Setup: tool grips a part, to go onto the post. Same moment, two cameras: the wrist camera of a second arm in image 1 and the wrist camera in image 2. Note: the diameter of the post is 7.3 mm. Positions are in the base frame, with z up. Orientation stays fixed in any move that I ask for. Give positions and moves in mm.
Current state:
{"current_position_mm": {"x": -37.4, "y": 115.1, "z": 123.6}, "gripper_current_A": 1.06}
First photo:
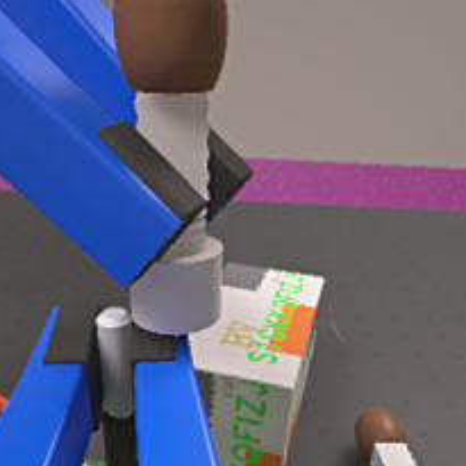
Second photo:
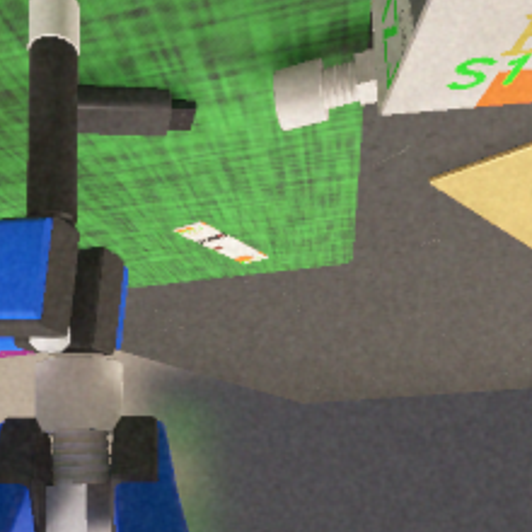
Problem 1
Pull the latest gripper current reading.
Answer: 1.06 A

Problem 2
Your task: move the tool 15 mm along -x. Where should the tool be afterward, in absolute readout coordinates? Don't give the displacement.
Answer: {"x": -52.4, "y": 115.1, "z": 123.6}
